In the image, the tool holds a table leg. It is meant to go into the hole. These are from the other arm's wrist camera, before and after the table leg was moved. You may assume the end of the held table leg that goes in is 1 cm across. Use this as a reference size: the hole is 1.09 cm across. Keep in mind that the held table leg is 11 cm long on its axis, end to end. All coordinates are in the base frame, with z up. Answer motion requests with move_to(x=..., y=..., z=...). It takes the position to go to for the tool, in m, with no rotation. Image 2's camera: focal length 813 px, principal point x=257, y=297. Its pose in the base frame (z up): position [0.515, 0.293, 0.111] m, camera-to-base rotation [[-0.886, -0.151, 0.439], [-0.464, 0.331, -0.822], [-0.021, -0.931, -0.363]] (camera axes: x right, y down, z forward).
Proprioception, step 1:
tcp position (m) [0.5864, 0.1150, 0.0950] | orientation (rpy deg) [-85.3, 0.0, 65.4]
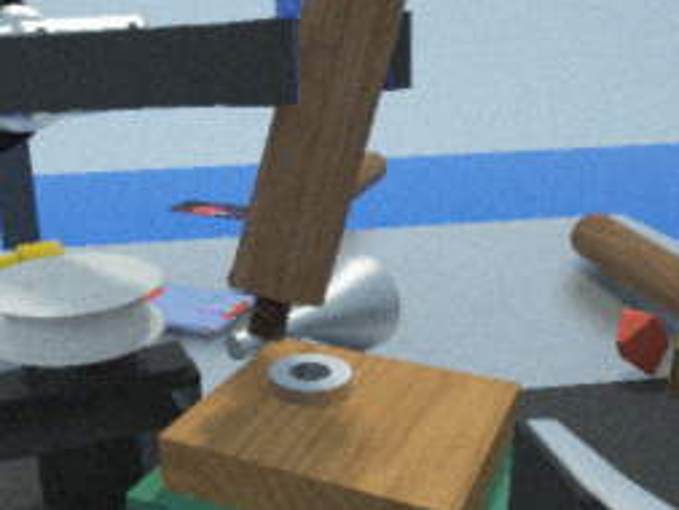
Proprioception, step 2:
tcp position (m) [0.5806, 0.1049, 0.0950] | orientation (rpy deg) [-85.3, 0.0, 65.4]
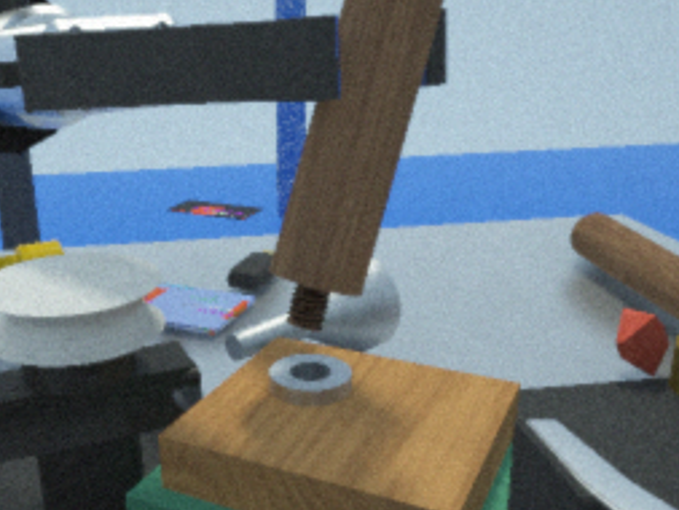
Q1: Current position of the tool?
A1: [0.5806, 0.1049, 0.0950]

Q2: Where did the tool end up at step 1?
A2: [0.5864, 0.1150, 0.0950]
